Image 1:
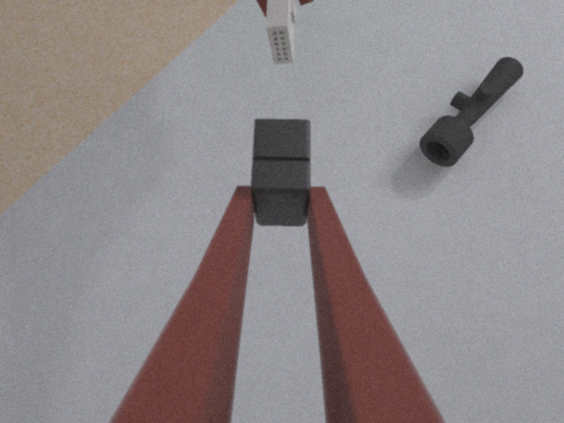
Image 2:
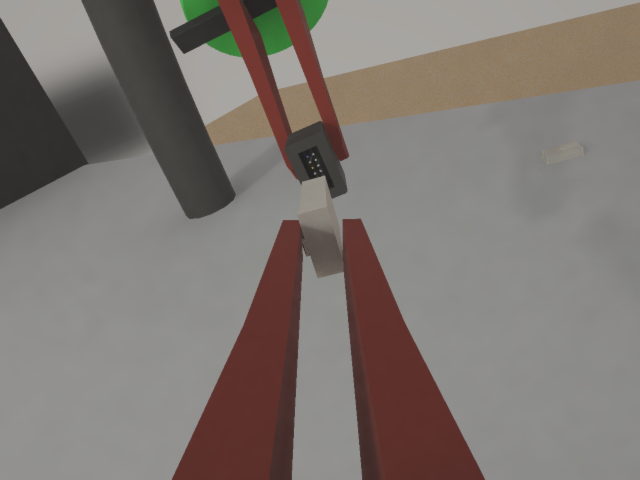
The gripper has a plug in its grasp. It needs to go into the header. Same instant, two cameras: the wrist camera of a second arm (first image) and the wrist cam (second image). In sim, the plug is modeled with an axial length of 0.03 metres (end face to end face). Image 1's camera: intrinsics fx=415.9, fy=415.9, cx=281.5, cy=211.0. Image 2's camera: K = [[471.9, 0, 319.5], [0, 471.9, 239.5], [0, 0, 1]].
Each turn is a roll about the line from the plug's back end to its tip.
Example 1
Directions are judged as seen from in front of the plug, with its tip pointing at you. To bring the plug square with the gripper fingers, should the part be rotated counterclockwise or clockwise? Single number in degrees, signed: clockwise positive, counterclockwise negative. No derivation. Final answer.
-15
